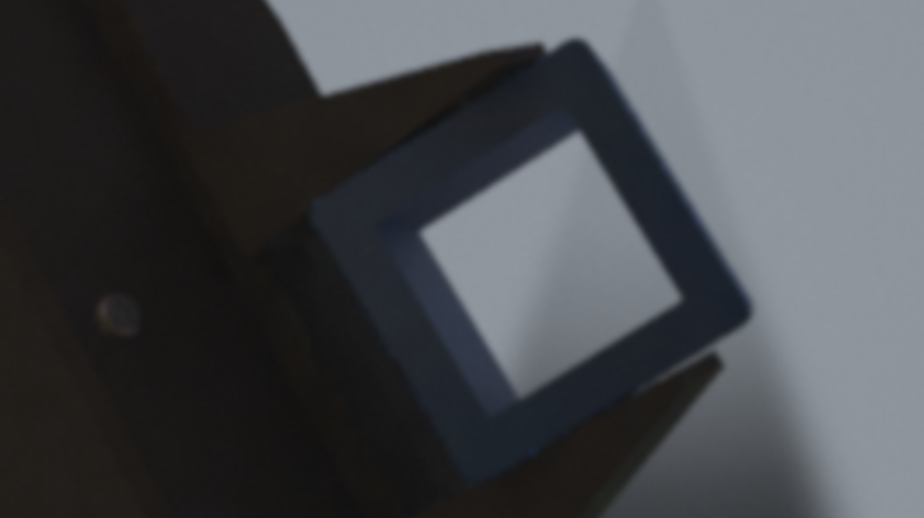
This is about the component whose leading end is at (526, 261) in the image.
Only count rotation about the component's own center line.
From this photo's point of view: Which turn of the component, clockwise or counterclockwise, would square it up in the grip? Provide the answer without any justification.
Clockwise
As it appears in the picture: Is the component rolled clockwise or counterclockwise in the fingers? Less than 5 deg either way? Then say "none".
none
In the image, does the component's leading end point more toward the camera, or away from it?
Toward
